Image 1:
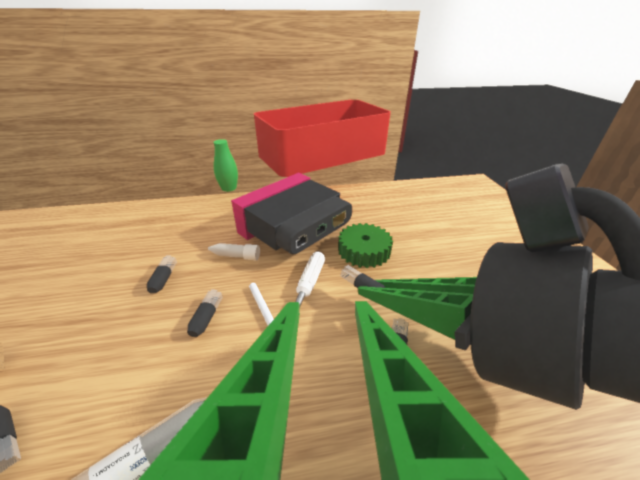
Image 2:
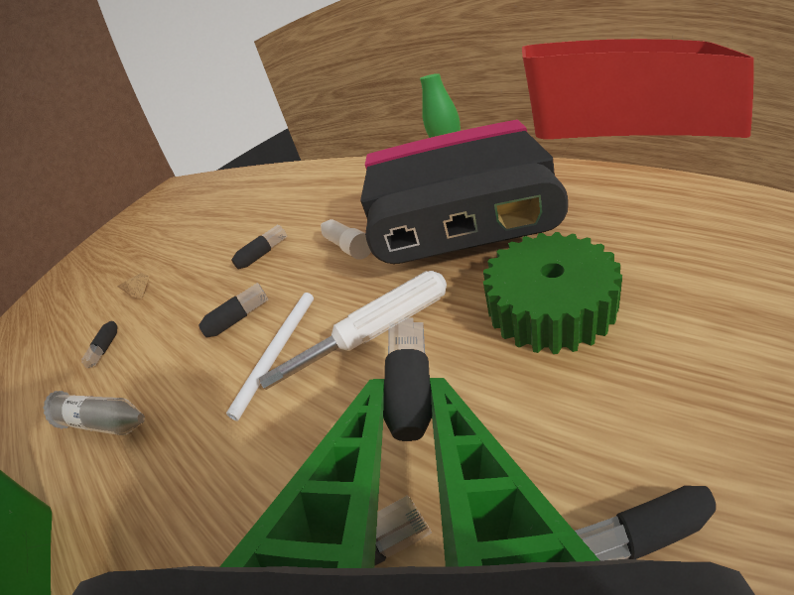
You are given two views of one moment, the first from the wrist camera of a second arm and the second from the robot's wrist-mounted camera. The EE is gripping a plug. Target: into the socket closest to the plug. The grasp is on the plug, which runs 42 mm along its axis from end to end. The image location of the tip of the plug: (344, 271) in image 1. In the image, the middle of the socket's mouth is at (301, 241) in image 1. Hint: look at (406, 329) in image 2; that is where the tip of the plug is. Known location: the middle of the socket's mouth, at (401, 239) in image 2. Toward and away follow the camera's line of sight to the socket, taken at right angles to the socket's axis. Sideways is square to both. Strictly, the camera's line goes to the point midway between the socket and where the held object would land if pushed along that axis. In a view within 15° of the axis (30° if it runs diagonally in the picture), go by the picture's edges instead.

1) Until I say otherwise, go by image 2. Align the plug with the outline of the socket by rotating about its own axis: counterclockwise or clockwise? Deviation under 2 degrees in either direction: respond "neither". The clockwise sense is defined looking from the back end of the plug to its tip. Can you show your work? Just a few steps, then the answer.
Across its tip, its midline runs from (389, 329) to (422, 328)
Matched to the socket, that would run from (390, 332) to (422, 325)
So it's rolled about 14° clockwise
Answer: Counterclockwise
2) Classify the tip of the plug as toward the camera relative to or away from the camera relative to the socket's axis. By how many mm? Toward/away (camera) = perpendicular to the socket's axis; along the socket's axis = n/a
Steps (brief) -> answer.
Image 2: tip at (406, 329), socket at (401, 239)
Image 1: tip at (344, 271), socket at (301, 241)
Let g be the gap along the axis, d the offset away from image 2's camera, and s the offset to the right in image 2
s ≈ 1.1 mm
In image 2 it looks 30.6 mm out along the axis: 0.51 g + 0.86 d - 0.01 s = 30.6
In image 1 it looks 45.5 mm out along the axis: 0.8 g + 0.33 d + 0.5 s = 45.5
Solving: g = 54.9 mm, d = 3.0 mm
Answer: Away, 3.0 mm
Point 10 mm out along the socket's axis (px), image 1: (309, 245)
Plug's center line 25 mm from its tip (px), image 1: (367, 285)
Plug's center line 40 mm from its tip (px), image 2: (407, 427)
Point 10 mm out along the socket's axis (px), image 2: (402, 251)
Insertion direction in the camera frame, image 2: [0.00, -0.63, 0.77]
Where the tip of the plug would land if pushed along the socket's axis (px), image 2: (404, 246)
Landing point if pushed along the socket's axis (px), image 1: (302, 244)
